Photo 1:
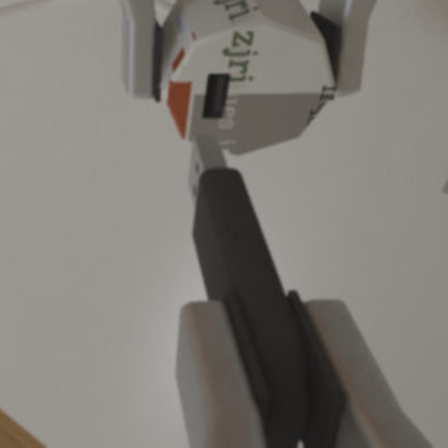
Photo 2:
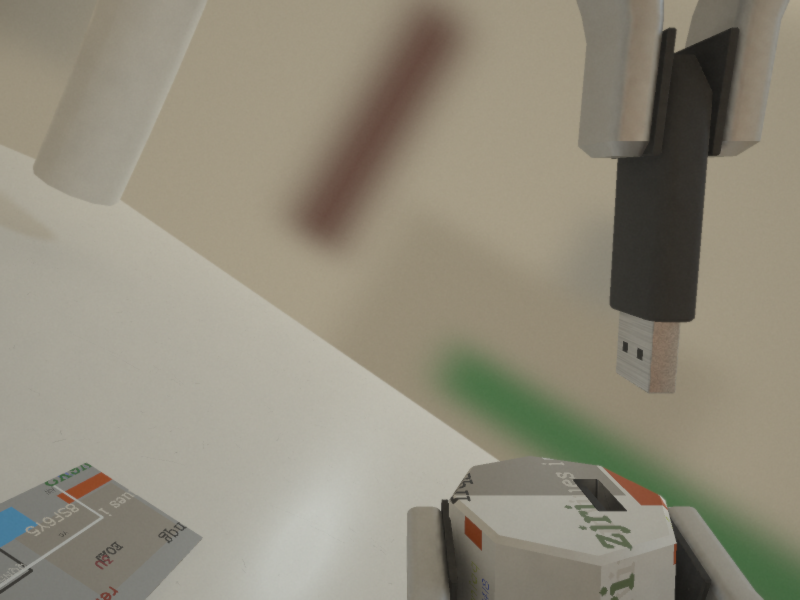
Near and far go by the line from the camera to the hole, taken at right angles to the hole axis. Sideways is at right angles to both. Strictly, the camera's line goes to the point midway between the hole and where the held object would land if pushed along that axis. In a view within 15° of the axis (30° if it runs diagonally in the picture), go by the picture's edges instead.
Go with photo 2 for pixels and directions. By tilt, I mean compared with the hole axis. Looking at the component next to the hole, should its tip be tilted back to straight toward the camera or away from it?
Its tip should be tilted back toward the camera.

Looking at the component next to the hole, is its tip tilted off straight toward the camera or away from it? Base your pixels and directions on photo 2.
Its tip is tilted off away from the camera.

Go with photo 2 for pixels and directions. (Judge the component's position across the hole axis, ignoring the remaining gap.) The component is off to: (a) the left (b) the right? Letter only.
b
